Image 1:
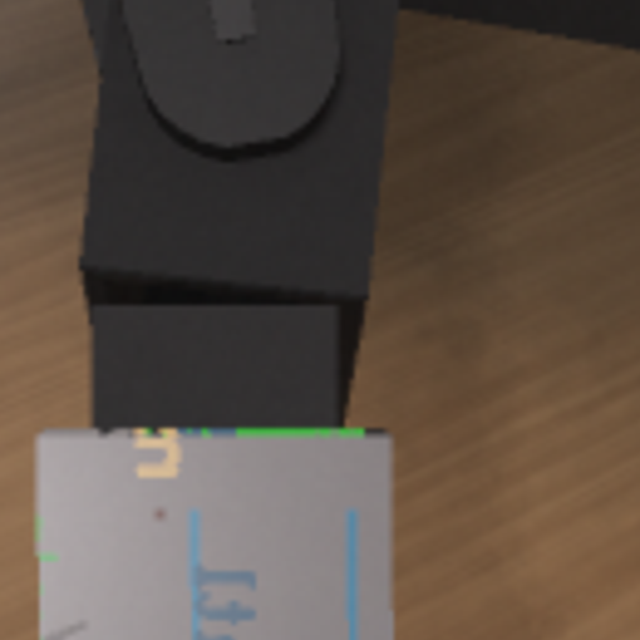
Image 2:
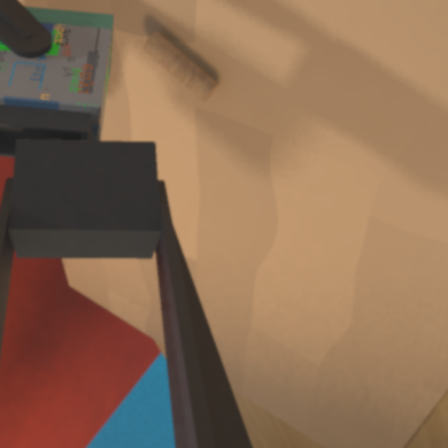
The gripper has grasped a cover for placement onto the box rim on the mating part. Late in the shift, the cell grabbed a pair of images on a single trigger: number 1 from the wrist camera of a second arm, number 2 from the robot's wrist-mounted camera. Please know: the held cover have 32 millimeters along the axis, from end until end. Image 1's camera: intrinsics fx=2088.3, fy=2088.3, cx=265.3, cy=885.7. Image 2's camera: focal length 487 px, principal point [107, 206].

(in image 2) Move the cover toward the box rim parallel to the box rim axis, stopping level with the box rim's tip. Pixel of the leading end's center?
[87, 150]
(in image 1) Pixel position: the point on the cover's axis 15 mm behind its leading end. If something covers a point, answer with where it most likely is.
[241, 215]
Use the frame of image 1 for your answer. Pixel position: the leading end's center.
[223, 380]
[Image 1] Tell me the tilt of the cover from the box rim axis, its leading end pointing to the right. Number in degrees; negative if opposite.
-6.4
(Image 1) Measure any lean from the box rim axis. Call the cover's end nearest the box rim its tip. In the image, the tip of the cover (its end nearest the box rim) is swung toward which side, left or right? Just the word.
left
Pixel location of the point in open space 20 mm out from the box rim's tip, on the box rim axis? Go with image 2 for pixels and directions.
[20, 190]
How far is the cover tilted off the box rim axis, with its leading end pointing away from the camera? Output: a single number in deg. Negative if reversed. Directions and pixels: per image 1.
-5.9
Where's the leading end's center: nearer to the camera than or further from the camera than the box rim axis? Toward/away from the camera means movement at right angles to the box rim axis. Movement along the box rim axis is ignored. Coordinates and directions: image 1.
Further
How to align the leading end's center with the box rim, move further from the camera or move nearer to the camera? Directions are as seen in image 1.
Nearer
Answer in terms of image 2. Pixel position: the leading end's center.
[86, 158]
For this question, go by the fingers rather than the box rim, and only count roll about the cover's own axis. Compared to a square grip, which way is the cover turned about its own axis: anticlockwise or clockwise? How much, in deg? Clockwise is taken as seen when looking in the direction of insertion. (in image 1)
0.0°
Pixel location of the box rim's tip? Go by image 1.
[214, 372]
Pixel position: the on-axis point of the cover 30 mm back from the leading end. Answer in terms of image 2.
[85, 239]
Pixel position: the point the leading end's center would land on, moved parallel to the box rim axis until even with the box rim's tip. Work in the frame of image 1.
[223, 424]
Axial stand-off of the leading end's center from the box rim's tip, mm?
3.8 mm
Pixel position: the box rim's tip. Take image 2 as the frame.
[31, 143]
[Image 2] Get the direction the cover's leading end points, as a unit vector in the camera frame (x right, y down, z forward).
[-0.01, -0.89, 0.46]
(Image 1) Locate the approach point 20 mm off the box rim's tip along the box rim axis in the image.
[212, 114]
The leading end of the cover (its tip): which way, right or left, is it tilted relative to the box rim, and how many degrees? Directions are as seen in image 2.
Left, 6.8°
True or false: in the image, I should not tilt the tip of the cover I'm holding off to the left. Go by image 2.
True
